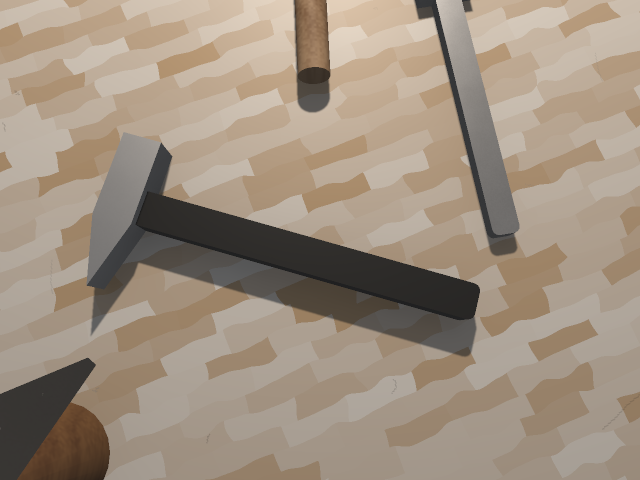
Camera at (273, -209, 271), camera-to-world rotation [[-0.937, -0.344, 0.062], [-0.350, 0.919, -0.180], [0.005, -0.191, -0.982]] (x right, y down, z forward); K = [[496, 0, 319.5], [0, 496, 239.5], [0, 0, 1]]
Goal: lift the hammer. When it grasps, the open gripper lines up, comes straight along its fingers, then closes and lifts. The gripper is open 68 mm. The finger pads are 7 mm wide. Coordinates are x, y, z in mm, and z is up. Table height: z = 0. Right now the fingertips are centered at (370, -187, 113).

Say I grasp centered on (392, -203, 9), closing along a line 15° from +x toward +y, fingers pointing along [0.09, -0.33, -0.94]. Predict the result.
It's held firmly, and lifts cleanly.
